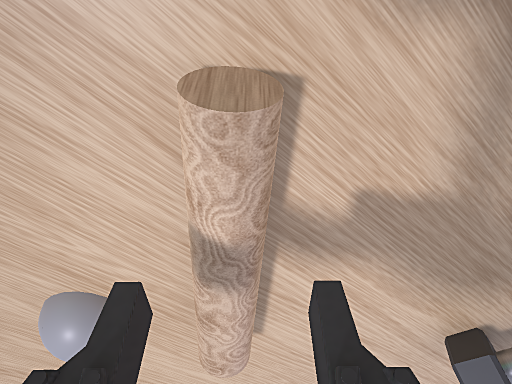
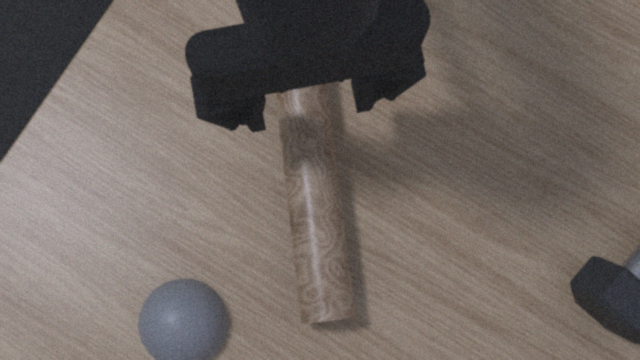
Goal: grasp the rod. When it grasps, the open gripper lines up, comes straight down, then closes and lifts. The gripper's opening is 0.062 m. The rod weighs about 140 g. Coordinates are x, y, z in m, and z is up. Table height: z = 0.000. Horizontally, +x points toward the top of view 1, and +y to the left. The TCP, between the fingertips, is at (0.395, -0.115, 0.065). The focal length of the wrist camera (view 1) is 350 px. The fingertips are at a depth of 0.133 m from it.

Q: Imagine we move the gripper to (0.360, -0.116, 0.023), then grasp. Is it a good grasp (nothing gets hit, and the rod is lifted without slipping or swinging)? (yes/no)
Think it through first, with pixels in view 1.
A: Open fingertips: (180, 266) and (295, 265)
Their height above the table: 0.023 m
Way in: clear.
The fingers overlap it by 0.015 m from their tips.
Width at the pads: 0.038 m
Once gripped, the pads press on it about 10° from head-on.
Weight: about 140 g
Center of mass: (226, 264), 0.004 m horizontally from the middle of where it's gripped
The pads can hold that.
Answer: yes
